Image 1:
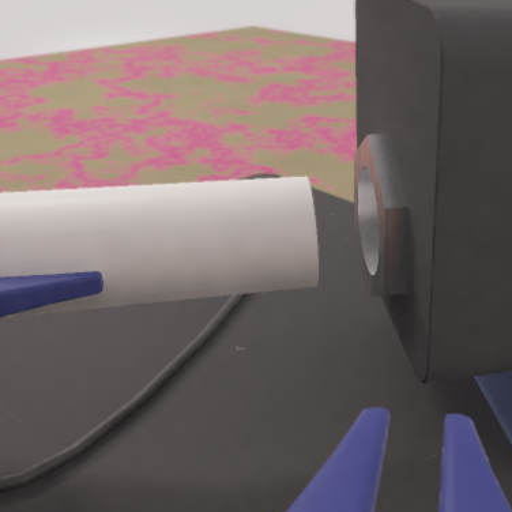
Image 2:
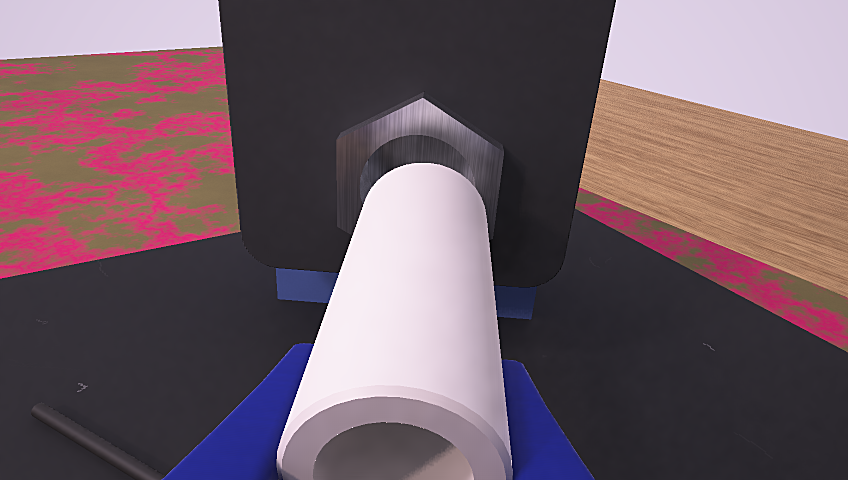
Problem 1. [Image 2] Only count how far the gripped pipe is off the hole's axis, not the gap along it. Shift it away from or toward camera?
Toward
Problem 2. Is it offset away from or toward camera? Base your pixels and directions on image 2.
Away
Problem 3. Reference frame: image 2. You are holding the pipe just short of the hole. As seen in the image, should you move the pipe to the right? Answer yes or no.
No
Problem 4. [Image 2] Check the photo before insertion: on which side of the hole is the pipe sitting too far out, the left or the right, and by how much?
The right, 3.2 mm
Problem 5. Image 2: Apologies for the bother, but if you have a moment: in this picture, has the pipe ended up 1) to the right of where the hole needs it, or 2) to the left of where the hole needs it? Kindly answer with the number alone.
1
